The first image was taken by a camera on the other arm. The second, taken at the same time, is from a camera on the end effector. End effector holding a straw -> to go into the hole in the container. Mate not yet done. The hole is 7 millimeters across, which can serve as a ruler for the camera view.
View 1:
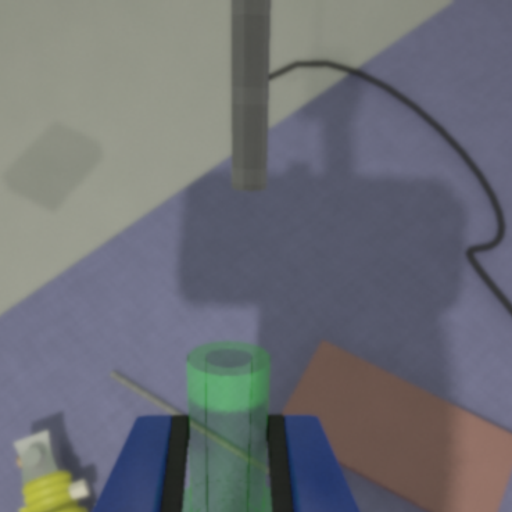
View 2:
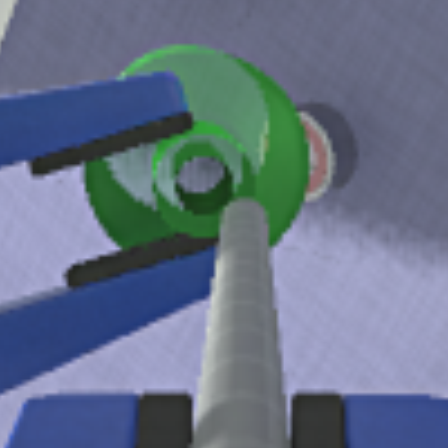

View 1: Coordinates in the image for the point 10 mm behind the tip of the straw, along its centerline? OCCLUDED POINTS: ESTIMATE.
(250, 107)

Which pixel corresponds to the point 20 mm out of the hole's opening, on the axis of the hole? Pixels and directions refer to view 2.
(209, 202)

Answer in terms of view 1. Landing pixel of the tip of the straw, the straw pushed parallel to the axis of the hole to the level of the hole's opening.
(245, 349)

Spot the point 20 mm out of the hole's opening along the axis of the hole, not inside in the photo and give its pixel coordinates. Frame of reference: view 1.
(230, 220)

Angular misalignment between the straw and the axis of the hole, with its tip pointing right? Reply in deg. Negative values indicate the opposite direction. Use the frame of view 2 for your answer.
+3

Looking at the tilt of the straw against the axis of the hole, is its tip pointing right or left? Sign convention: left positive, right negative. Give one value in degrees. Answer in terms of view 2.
-3

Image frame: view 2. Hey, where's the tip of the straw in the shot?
(244, 220)

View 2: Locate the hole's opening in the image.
(204, 186)

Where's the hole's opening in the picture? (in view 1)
(228, 357)

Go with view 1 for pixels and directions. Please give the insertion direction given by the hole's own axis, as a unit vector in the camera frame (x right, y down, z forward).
[-0.04, 0.92, 0.38]

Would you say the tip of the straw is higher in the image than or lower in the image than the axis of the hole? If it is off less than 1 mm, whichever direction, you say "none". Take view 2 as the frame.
lower

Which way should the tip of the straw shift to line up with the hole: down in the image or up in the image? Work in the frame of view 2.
up

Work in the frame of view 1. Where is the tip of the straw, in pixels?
(249, 187)

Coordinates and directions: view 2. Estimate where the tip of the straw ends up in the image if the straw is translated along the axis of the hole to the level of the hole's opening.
(233, 198)

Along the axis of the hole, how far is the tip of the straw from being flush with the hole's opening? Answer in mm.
23.9 mm

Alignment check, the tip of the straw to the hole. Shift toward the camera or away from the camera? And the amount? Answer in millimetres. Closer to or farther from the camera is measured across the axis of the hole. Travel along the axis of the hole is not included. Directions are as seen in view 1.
toward, 2.9 mm

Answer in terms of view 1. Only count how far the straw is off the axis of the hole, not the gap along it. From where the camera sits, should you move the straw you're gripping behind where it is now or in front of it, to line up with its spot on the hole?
In front
